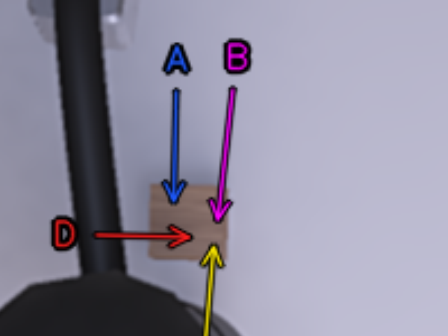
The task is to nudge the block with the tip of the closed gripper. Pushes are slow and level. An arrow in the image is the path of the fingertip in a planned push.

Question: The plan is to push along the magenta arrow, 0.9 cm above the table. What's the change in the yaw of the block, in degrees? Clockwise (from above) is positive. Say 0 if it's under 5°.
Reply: 35

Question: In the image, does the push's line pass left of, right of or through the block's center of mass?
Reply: Right of it

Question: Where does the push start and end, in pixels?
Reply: From [232, 89] to [218, 219]
